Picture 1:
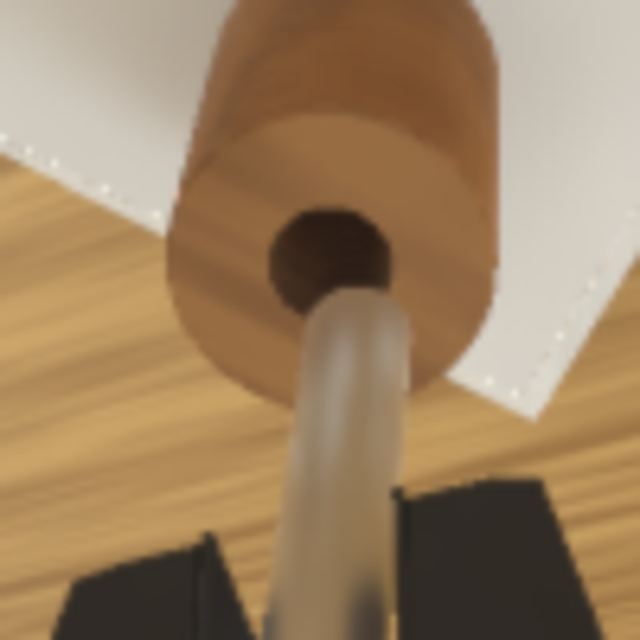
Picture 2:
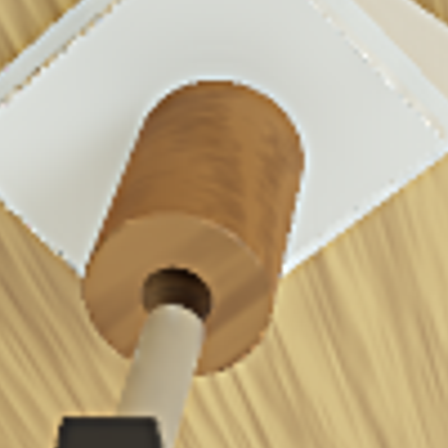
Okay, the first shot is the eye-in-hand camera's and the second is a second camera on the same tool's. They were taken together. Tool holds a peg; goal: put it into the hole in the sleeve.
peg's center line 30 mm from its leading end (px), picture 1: x=334, y=559
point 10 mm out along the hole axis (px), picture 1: x=322, y=327
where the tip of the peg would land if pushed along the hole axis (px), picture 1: x=365, y=275
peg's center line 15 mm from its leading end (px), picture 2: x=149, y=410
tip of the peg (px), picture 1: x=358, y=335
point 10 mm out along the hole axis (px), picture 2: x=161, y=346
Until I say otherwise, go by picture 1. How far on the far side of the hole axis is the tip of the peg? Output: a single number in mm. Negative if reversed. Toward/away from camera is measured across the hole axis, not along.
+0.4
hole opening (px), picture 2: x=176, y=298
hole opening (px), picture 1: x=330, y=265
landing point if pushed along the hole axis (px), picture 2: x=187, y=285
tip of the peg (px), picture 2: x=173, y=331
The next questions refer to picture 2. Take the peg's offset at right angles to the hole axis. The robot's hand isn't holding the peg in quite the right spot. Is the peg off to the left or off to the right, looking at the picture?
It's off to the right.
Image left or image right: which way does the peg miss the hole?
Image right
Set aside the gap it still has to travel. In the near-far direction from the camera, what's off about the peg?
It's too near the camera.
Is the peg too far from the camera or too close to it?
Too close to the camera, by 2.2 mm.
